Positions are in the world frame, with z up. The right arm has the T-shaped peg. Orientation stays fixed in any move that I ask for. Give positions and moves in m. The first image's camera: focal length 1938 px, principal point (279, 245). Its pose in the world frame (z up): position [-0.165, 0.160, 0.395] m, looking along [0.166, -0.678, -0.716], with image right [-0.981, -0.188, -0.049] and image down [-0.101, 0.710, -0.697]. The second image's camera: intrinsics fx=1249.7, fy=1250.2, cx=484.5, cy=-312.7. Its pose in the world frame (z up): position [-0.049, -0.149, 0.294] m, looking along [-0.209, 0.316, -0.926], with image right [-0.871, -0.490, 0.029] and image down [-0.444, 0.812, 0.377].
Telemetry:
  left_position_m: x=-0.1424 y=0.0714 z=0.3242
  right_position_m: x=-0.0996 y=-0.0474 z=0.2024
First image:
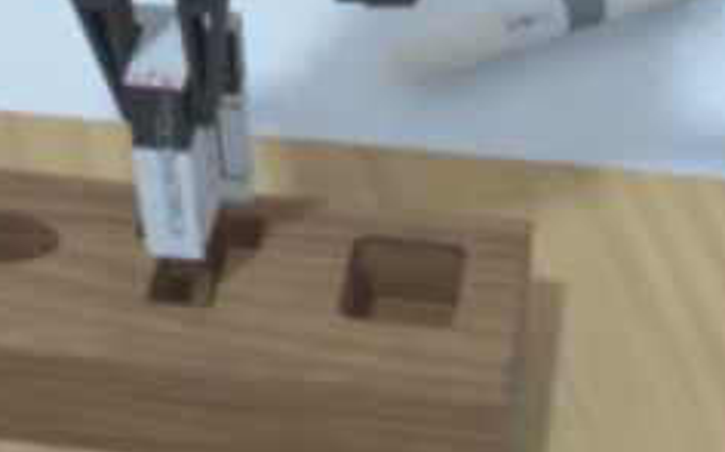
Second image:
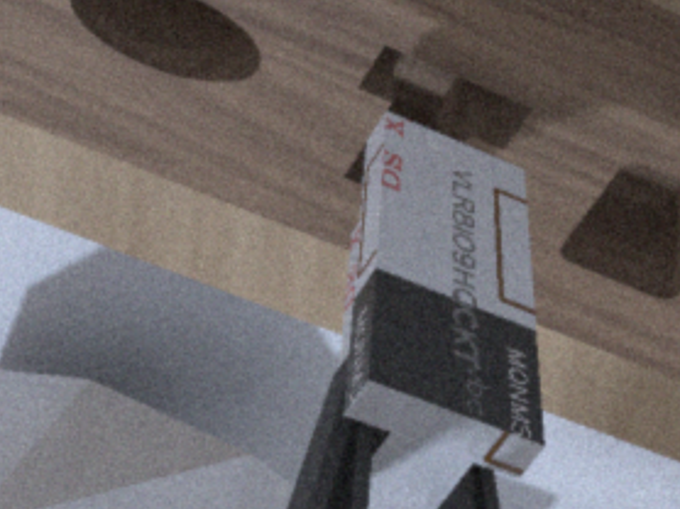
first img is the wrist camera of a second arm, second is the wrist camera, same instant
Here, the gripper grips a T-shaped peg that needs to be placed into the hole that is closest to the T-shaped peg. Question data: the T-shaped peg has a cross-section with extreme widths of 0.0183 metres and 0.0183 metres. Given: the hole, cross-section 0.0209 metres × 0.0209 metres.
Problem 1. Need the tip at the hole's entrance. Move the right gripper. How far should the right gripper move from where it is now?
x=0.0000 y=0.0000 z=-0.0097
